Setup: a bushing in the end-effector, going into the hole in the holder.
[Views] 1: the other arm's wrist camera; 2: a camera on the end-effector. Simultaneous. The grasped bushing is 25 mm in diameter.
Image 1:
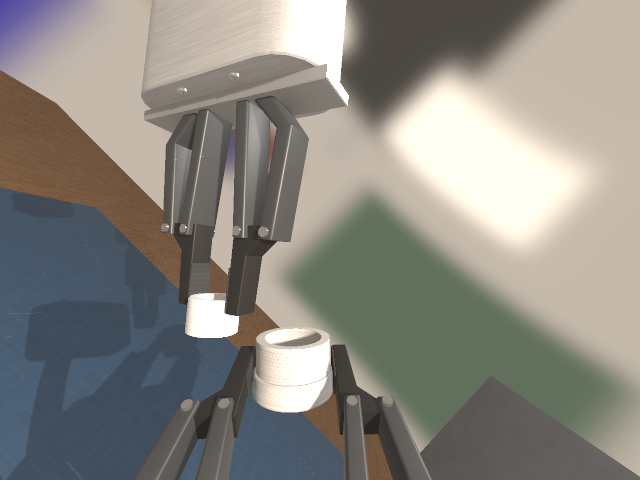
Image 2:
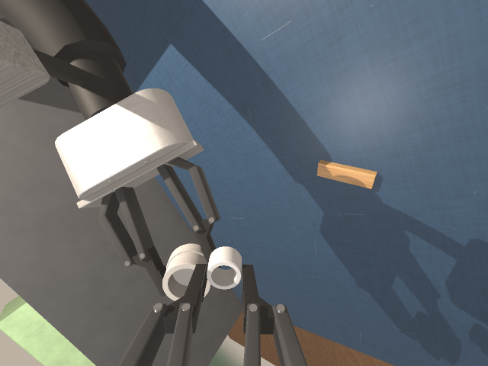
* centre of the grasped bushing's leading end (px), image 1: (212, 330)
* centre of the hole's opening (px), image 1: (293, 336)
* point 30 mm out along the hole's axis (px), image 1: (293, 280)
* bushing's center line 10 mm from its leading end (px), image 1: (214, 310)
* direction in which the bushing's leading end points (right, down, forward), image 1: [-0.08, 1.00, -0.05]
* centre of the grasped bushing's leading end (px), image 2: (225, 260)
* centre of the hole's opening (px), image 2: (186, 284)
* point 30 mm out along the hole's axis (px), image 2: (178, 315)
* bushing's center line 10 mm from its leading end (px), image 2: (224, 269)
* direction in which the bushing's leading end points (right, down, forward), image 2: [-0.02, -0.32, 0.95]
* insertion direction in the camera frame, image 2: [-0.08, -0.27, 0.96]
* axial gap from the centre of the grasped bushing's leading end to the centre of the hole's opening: 6 mm
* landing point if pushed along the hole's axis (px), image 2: (225, 255)
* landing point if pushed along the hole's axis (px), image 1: (211, 341)
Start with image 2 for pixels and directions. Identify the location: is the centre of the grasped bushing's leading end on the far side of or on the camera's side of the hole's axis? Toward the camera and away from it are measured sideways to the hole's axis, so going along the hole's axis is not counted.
camera's side
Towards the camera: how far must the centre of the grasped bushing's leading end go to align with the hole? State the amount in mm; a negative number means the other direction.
-30
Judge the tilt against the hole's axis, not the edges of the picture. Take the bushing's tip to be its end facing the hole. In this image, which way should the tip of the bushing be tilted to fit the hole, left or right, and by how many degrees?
Left, 3 degrees
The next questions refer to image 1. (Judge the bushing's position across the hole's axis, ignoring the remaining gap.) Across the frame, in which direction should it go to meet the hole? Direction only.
right
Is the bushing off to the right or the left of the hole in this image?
The left
